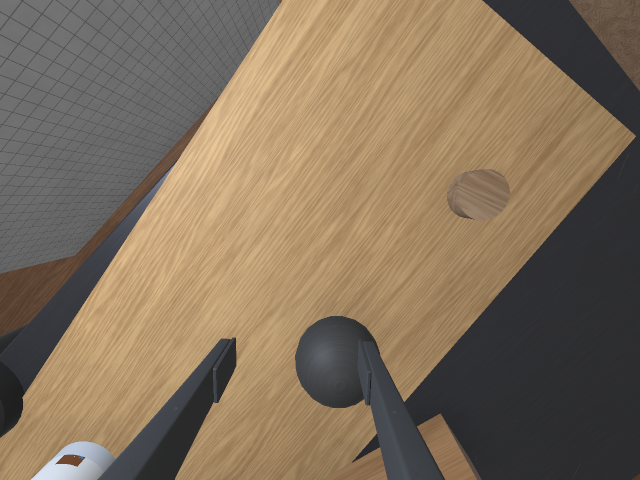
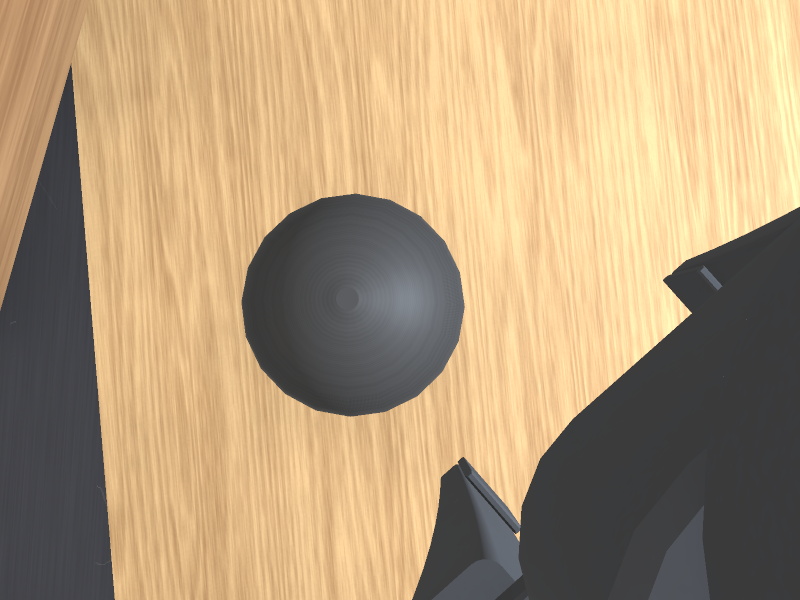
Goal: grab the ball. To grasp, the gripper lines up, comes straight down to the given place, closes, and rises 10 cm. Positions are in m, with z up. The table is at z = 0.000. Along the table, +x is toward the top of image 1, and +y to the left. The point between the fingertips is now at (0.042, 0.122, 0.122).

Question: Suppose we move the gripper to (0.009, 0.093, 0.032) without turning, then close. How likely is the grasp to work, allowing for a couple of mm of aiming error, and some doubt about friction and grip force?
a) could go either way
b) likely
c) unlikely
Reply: a
